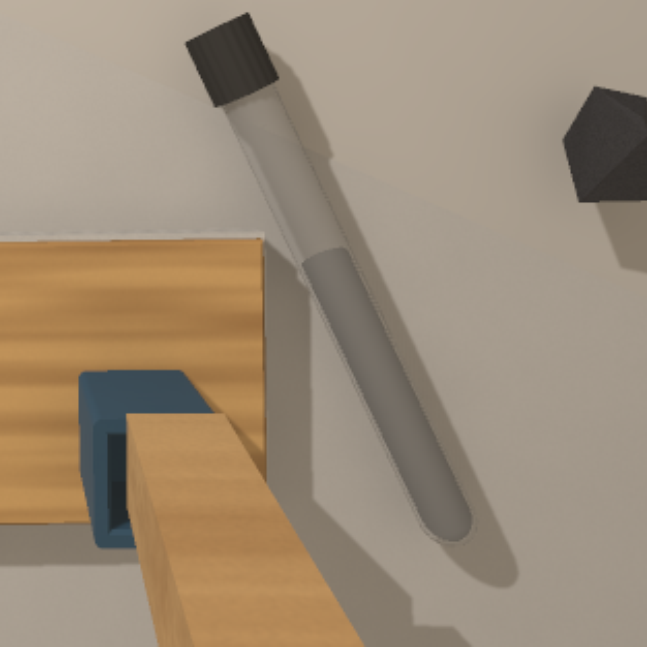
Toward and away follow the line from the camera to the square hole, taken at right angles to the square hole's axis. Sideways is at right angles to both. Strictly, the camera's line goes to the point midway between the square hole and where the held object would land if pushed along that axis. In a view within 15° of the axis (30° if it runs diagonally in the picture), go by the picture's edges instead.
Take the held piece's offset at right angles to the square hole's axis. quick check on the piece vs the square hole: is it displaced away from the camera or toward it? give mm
toward the camera, 5 mm
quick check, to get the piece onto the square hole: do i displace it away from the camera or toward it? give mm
away from the camera, 5 mm
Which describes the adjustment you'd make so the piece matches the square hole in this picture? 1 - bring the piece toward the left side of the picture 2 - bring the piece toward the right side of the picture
1
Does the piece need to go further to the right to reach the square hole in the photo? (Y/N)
N
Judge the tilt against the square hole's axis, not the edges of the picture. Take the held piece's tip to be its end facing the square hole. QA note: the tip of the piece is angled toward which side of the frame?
Right
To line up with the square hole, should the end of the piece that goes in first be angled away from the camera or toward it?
away
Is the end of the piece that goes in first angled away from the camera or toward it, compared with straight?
toward
